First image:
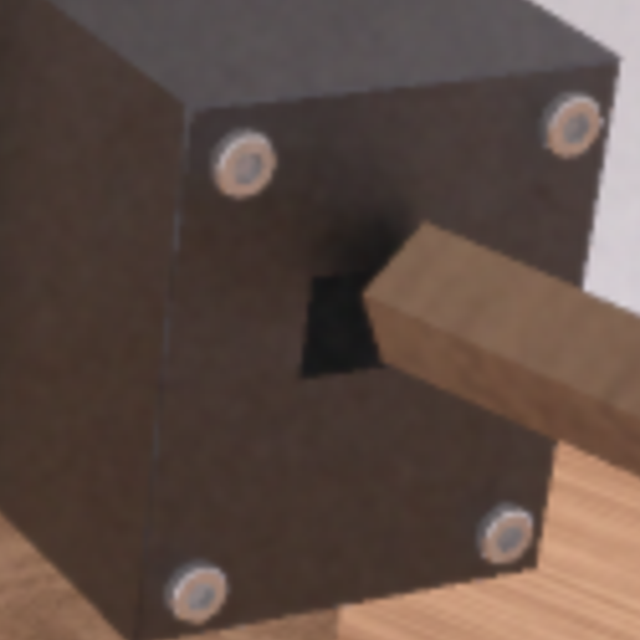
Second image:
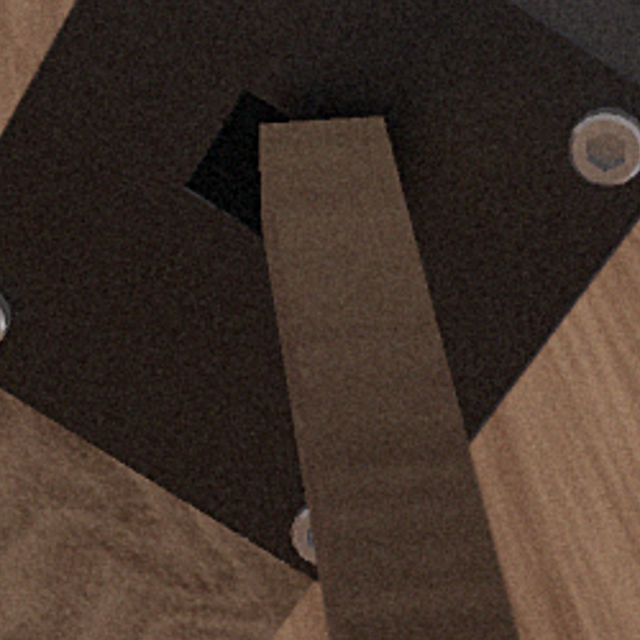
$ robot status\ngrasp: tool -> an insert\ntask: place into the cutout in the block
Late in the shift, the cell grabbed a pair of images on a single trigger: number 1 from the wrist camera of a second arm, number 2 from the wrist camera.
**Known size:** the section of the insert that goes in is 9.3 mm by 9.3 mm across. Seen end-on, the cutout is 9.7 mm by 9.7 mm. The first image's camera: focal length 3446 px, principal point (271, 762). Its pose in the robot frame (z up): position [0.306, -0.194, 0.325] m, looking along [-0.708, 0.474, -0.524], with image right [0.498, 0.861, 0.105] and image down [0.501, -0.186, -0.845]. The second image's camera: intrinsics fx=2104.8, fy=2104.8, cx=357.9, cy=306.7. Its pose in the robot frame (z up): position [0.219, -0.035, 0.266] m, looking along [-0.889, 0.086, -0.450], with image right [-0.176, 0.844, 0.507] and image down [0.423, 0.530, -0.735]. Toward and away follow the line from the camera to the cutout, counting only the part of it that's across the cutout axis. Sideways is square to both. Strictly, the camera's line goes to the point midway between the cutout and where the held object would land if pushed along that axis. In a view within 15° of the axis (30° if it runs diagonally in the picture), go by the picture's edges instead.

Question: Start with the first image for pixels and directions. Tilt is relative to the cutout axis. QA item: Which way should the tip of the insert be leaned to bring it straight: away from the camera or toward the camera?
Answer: The tip should be leaned 17° away from the camera.
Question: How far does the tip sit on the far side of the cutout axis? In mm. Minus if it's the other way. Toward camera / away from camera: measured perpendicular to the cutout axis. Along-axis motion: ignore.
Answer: 0.4
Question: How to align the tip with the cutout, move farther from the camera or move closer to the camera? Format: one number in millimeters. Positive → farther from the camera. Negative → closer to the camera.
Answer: -0.4
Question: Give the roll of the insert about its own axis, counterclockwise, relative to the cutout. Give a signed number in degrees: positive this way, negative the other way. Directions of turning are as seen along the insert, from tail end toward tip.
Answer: 30
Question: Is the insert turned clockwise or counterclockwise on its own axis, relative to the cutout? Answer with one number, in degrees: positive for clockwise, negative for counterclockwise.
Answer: -30
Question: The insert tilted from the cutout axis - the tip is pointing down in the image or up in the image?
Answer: down
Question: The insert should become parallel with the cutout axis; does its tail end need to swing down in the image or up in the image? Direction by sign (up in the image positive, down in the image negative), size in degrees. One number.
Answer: -12
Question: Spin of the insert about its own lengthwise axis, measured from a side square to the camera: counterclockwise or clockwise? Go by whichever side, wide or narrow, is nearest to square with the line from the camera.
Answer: clockwise
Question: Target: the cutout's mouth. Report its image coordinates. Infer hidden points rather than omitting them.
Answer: (352, 322)
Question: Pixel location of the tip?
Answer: (403, 292)
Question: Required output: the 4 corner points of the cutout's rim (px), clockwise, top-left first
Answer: (312, 279), (405, 266), (391, 364), (300, 378)
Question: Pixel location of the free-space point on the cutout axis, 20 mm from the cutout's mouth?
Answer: (472, 418)
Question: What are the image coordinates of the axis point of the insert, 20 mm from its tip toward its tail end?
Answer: (585, 372)
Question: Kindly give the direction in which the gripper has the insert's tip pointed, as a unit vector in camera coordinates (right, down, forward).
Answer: [-0.77, -0.42, 0.48]
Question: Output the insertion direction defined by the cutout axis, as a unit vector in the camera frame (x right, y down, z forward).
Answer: [-0.50, -0.50, 0.71]
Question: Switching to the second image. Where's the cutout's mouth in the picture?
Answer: (267, 173)
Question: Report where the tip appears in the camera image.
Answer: (321, 172)
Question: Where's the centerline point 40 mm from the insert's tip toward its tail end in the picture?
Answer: (396, 529)
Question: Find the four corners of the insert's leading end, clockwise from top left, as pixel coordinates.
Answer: (259, 124), (382, 116), (381, 218), (261, 226)
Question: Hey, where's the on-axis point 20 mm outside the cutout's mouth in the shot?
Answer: (205, 279)
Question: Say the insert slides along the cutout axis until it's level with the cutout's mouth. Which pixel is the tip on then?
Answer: (327, 160)
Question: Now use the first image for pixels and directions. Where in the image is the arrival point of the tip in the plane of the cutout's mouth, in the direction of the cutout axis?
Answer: (389, 281)
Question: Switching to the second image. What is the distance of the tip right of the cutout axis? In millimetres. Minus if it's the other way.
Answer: 3.6
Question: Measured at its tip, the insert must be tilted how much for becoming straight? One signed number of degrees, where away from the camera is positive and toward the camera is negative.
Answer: +2°
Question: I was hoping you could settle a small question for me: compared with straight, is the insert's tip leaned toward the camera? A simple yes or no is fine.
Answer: Yes
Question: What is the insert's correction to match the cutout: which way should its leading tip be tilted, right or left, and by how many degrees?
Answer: Right, 21 degrees
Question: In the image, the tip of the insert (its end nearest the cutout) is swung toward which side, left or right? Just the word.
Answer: left
